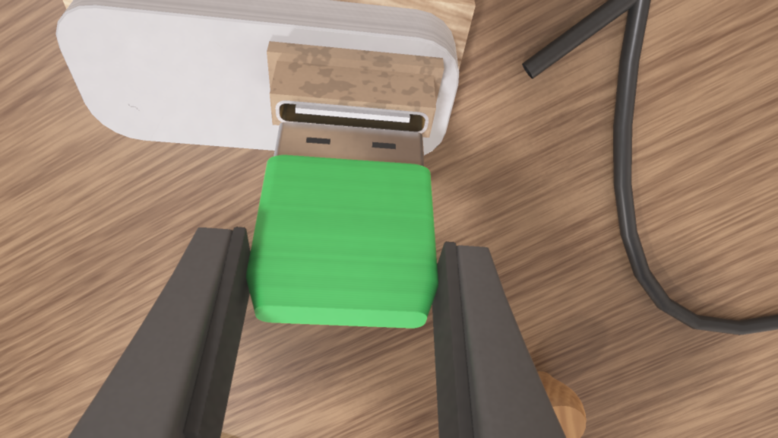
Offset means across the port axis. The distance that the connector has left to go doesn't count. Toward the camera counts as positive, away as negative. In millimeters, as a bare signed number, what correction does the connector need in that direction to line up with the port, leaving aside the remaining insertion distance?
2.2
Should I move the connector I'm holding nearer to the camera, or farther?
I should move it nearer.
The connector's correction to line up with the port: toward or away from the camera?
Toward
